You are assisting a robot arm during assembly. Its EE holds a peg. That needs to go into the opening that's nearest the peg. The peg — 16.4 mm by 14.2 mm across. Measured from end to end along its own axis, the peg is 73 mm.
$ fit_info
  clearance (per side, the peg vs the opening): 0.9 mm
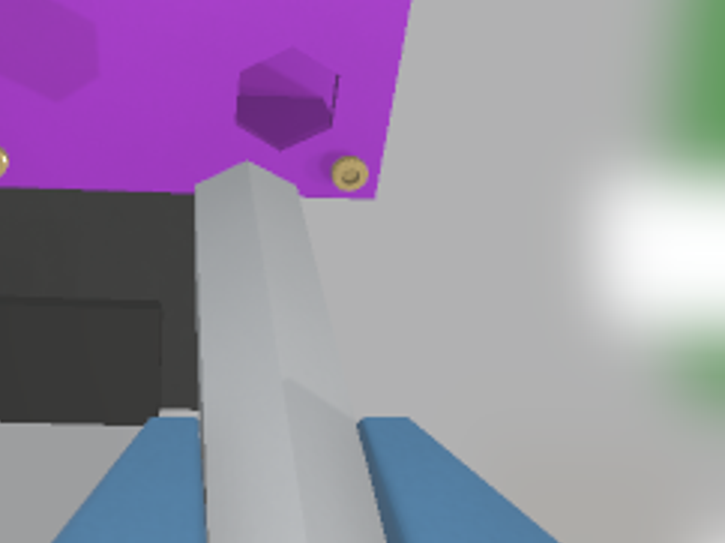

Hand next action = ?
Twist the peg 2° clockwise, as seen from its tail end. Shift the peg 1.05 cm right and 0.56 cm to the near side. Then slide it straight in.
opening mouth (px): (286, 100)
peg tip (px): (244, 210)
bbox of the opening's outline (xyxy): [235, 49, 338, 148]
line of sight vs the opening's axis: 25°
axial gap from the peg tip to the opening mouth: 2.02 cm
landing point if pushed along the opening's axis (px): (232, 147)
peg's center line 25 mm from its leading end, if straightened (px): (265, 322)
